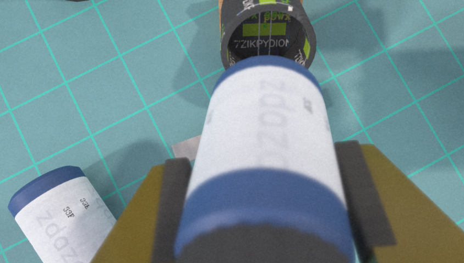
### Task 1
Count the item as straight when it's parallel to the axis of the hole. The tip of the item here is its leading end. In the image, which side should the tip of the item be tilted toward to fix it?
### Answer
Left

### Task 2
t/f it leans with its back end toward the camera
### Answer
true

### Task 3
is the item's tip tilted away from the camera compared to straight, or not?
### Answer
yes

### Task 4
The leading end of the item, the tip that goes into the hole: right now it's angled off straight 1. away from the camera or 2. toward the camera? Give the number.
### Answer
1

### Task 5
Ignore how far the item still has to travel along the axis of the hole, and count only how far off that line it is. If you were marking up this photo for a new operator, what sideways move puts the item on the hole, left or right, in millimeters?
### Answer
Right, 3.7 mm

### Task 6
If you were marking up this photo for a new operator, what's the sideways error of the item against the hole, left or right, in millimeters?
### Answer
Left, 3.7 mm

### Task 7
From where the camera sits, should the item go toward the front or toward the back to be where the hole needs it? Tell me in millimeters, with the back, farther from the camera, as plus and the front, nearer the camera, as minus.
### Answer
+6.5 mm

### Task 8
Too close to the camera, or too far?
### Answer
Too close.

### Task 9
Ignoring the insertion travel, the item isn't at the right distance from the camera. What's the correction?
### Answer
Move it farther from the camera.
